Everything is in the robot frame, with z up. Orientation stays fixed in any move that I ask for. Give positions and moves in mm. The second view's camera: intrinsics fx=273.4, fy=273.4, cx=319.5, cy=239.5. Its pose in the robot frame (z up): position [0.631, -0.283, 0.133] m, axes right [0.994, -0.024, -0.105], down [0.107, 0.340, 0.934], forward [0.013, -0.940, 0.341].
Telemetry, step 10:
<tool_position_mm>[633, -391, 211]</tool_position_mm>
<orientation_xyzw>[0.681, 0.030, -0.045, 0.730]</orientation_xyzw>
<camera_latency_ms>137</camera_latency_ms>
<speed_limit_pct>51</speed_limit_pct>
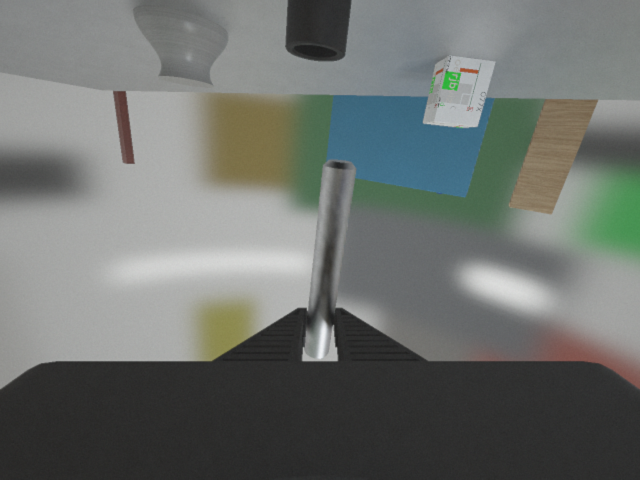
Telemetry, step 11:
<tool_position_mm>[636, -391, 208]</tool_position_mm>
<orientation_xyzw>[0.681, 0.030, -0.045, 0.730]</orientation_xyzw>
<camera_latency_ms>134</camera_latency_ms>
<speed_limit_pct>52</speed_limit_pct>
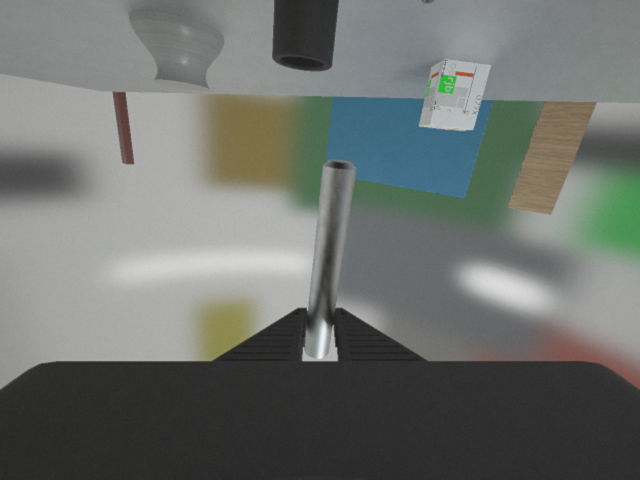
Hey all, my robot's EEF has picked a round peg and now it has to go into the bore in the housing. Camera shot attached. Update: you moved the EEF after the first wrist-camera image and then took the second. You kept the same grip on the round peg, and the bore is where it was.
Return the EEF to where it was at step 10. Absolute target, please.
[633, -391, 211]

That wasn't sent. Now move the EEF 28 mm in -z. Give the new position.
[636, -391, 180]
